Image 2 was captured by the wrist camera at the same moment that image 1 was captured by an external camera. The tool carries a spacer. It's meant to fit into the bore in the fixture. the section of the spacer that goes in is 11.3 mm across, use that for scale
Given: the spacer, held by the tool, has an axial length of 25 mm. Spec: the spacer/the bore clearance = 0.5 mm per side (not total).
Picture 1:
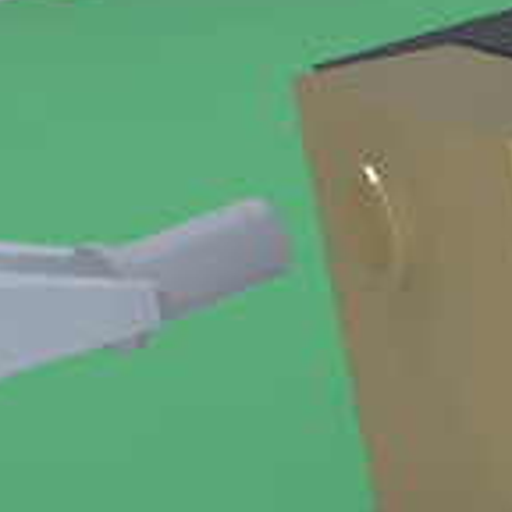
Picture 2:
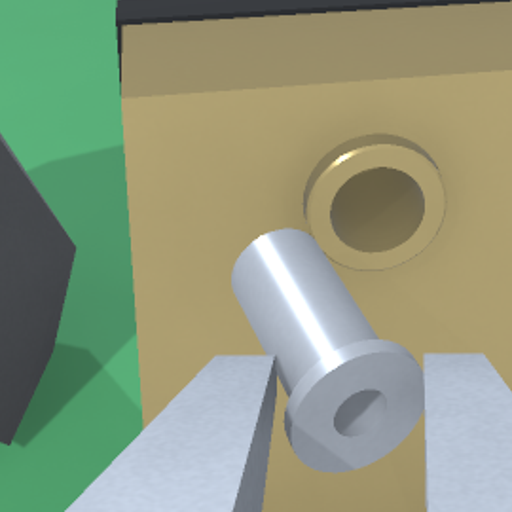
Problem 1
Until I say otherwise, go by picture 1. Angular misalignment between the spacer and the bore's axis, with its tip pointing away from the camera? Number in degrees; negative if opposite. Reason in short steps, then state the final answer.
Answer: If it were straight, the spacer would be seen about 73° from end-on
It's seen about 61° from end-on
Its back end leans 73 - 61 = 12° towards the camera, so its tip points away from the camera
Final answer: 12
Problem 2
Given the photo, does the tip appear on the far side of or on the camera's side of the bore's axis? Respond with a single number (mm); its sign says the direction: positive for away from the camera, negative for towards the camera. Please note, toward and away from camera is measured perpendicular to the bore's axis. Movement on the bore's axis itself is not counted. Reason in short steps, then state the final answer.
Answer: Picture 1: tip at (265, 236), bore at (370, 227)
Picture 2: tip at (276, 269), bore at (377, 210)
Let g be the gap along the axis, d the offset away from picture 1's camera, and s the offset downward in picture 1
s ≈ -2.0 mm
In picture 1 it looks 13.6 mm out along the axis: 0.95 g + 0.31 d = 13.6
In picture 2 it looks -13.6 mm across the axis (right is positive): -1.0 d - 0.1 s = -13.6
Solving: g = 9.8 mm, d = 13.8 mm
Final answer: 13.8
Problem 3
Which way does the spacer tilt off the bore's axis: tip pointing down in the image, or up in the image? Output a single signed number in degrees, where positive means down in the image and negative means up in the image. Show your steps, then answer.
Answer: Tip at (265, 236)
10 mm back along its center line: (202, 261)
If it were straight, that would be at (192, 252)
The difference has a component of 10.9 px down in the image
At about 7.51 px/mm, that's 10.9 / 7.51 = 1.5 mm
Its back end leans asin(1.5 / 10) = 9° that way, so its tip points up in the image
Final answer: -9
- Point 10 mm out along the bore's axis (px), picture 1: (297, 244)
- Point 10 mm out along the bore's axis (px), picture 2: (392, 252)
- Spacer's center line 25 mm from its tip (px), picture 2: (359, 412)
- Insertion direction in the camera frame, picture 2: [-0.20, -0.32, 0.93]
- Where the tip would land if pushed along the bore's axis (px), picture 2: (268, 227)
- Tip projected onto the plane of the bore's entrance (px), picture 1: (334, 220)
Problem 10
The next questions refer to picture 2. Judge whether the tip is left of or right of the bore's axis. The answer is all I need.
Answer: Left
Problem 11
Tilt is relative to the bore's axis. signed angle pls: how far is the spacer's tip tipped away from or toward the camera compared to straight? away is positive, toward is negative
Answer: -9°
